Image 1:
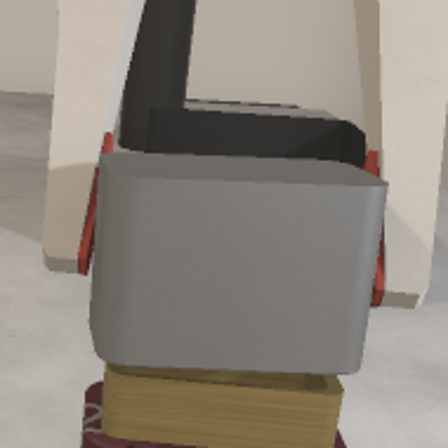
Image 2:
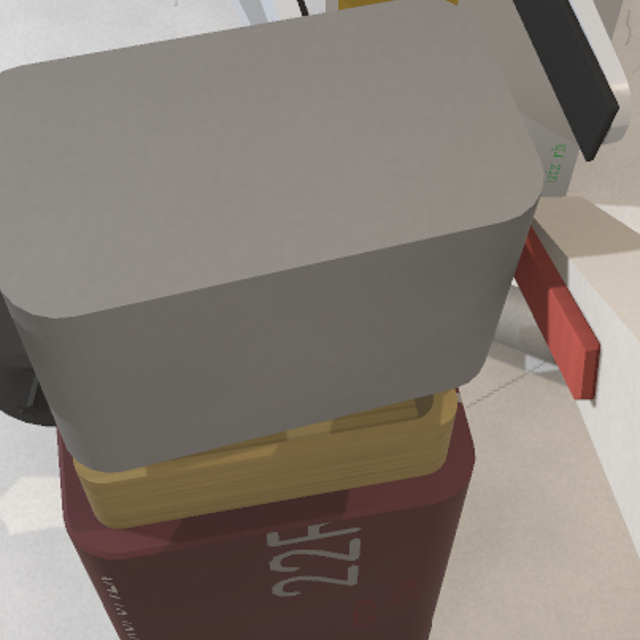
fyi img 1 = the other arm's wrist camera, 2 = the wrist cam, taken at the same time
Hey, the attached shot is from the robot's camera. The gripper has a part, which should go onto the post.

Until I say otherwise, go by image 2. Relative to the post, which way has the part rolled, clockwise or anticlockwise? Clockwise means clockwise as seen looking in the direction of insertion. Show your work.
Across its leading end, its midline runs from [50, 374] to [462, 279]
Matched to the post, that would run from [48, 356] to [467, 295]
So it's rolled about 5° anticlockwise
So: Anticlockwise
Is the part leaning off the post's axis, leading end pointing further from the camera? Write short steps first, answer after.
Leading end at [264, 325]
30 mm back along its center line: [259, 168]
If it were straight, that would be at [251, 156]
The difference has a component of 12.7 px nearer to the camera
At about 8.5 px/mm, that's 12.7 / 8.5 = 1.5 mm
Its upper end leans asin(1.5 / 30) = 3° that way, so its leading end points further from the camera
So: Yes
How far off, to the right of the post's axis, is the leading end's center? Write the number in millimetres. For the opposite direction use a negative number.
1.0
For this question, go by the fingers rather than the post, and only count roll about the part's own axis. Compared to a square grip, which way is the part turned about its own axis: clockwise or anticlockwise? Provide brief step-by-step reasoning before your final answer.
Across its leading end, its midline runs from [50, 374] to [462, 279]
Square in the fingers, that would run from [47, 331] to [472, 318]
So it's rolled about 13° anticlockwise
So: Anticlockwise
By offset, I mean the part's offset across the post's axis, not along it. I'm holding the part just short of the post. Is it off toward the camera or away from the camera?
It's off away from the camera.
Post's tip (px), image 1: [219, 359]
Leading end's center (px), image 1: [217, 343]
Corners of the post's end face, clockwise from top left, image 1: [107, 327], [321, 346], [347, 396], [107, 373]
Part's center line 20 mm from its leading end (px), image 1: [228, 242]
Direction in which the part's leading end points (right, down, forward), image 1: [-0.03, 0.96, 0.27]
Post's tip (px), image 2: [259, 368]
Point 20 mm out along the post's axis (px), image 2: [250, 271]
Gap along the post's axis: 4.5 mm
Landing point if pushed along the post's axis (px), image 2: [265, 345]
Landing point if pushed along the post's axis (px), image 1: [214, 365]
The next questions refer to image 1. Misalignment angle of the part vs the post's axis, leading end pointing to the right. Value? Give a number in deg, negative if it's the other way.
1
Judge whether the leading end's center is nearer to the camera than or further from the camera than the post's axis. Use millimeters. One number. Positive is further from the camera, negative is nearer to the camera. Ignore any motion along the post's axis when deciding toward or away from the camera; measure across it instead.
-3.1
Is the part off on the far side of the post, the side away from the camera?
No
